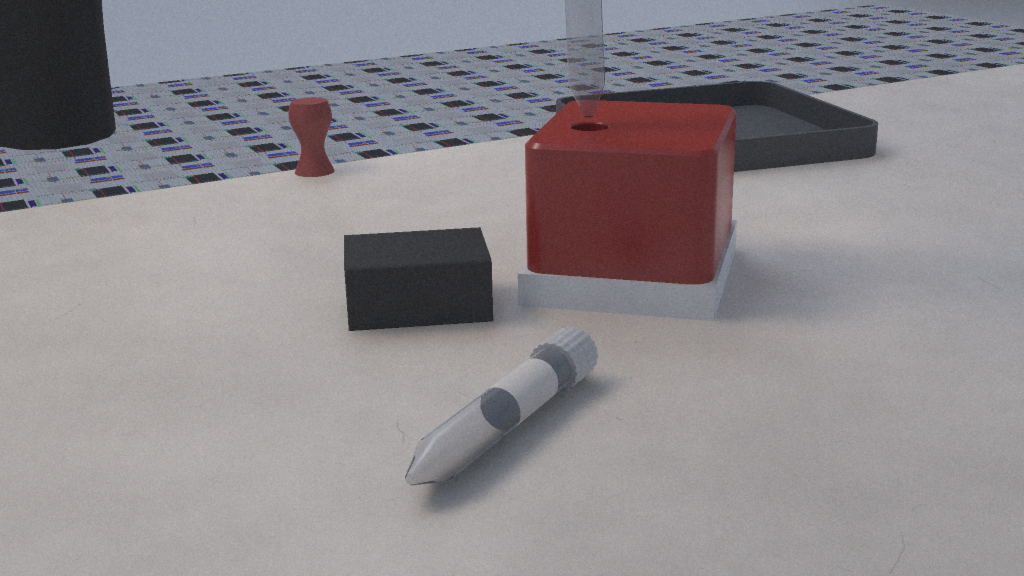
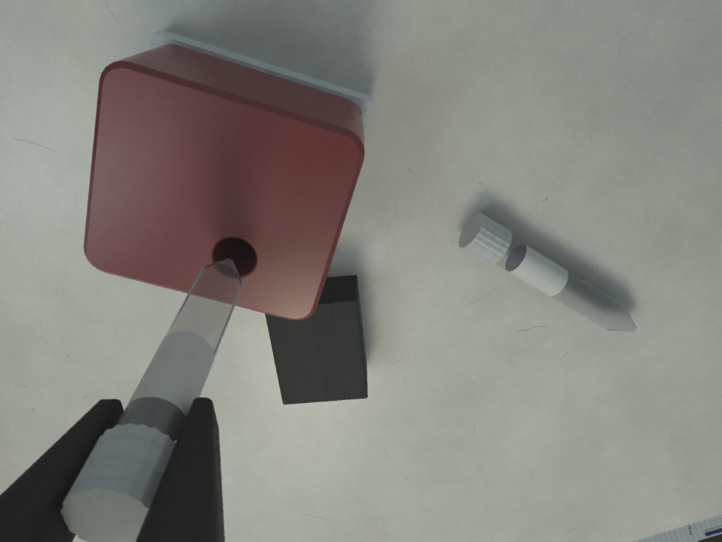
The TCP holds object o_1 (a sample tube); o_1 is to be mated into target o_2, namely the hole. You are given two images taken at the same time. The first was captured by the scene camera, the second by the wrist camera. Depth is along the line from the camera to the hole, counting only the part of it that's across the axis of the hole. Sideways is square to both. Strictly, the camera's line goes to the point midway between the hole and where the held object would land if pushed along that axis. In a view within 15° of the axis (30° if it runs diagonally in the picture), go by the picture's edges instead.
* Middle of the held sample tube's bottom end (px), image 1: [588, 116]
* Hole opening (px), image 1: [589, 126]
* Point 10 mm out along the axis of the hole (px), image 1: [589, 98]
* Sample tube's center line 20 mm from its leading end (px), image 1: [585, 60]
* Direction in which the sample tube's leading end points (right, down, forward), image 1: [0.07, 0.94, 0.32]
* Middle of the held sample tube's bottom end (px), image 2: [228, 263]
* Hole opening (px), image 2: [234, 258]
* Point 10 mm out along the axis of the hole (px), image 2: [227, 272]
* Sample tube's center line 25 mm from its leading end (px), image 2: [207, 308]
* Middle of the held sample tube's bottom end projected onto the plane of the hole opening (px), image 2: [230, 258]
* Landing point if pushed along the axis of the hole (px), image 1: [588, 125]

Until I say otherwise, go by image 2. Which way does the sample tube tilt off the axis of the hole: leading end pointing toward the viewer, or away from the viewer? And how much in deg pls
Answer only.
Toward, 3°

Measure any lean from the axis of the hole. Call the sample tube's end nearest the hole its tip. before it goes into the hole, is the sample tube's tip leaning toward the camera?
yes

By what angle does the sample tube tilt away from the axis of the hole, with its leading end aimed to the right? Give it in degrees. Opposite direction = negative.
0

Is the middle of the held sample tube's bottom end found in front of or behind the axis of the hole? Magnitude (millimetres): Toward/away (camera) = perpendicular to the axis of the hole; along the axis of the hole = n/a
Behind, 1 mm
